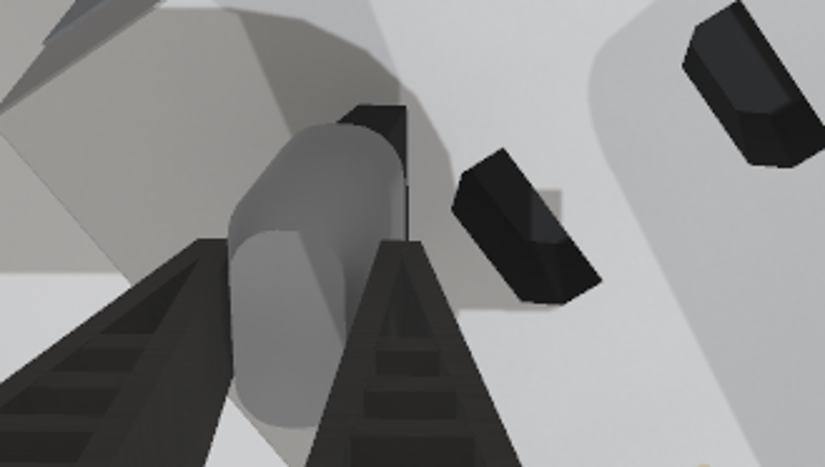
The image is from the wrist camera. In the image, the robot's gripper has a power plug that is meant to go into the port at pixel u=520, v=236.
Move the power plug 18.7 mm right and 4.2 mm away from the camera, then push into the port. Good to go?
No. Tilt the power plug's back end 4° right and 7° away from the camera, pivoting on its tip. Turn it 34° counterclockwise, as seen from its back end. Then make that move, and push it straight in.
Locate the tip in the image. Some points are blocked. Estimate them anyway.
(368, 190)
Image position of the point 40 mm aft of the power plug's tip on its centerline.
(301, 309)
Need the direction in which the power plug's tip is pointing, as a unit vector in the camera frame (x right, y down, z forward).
[0.06, -0.28, 0.96]
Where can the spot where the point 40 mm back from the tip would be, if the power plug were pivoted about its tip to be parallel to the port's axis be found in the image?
(326, 357)
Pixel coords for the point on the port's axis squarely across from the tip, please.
(519, 245)
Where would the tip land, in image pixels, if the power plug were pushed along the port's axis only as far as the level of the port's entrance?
(371, 181)
